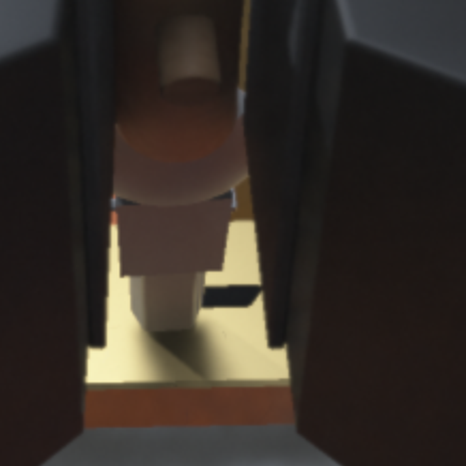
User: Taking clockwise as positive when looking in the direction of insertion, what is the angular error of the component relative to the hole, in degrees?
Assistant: -4°
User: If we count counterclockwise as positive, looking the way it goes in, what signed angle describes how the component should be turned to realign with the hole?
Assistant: -4°
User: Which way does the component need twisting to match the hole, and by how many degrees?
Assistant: Clockwise, 4°
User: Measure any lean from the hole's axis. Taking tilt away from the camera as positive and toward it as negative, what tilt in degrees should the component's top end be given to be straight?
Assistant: +29°
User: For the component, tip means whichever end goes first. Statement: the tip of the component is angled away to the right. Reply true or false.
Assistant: false
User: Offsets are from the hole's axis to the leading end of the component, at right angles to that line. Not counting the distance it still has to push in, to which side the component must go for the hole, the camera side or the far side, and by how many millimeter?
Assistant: To the far side, 3.4 mm.
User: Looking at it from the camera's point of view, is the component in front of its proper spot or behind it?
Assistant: front
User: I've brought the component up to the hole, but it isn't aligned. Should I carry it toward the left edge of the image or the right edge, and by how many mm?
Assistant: The right edge, 5.5 mm
